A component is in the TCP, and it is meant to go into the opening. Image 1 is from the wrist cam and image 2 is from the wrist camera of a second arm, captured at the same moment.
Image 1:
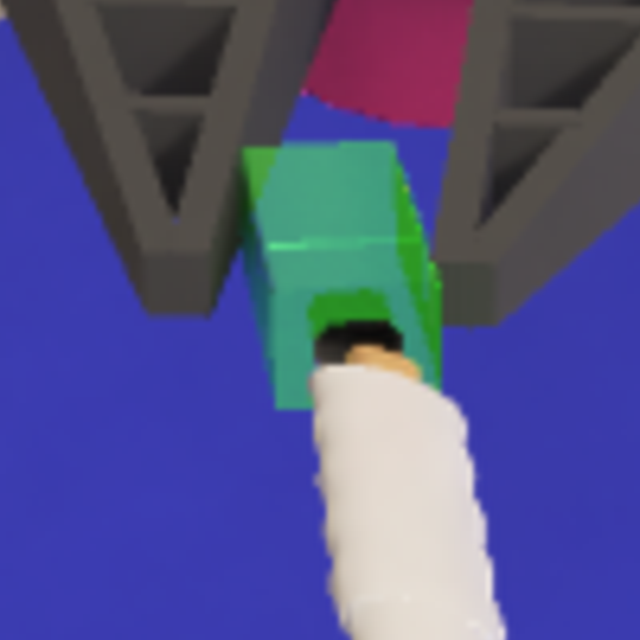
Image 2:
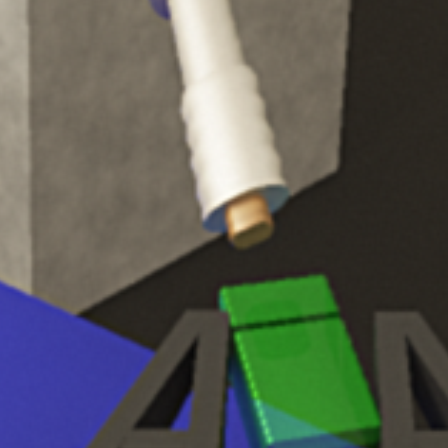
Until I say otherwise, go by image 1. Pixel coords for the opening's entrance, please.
(358, 346)
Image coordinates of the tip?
(381, 368)
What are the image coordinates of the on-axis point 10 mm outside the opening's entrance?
(378, 417)
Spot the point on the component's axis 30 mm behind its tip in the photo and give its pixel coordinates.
(418, 616)
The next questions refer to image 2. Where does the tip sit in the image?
(252, 234)
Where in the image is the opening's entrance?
(273, 315)
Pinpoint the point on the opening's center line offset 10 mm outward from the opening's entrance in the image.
(254, 259)
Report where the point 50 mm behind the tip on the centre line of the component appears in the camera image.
(202, 19)
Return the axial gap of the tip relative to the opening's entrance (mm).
9.8 mm
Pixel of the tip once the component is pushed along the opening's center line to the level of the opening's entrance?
(271, 289)
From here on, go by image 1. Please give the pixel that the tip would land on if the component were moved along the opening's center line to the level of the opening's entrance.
(361, 299)
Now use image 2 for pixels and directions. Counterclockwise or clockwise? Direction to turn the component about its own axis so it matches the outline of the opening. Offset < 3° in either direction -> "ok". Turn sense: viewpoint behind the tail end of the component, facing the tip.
counterclockwise
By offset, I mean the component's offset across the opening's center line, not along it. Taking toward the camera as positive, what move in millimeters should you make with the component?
-3.3 mm
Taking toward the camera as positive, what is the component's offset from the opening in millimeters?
3.3 mm
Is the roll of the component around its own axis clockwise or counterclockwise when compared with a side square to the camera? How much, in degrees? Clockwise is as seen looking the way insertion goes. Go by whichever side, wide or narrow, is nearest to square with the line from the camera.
clockwise, 14°
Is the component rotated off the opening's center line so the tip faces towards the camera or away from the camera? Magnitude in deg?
towards, 1°
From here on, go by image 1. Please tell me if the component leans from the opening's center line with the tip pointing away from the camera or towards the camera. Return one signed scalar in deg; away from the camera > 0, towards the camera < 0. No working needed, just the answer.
1
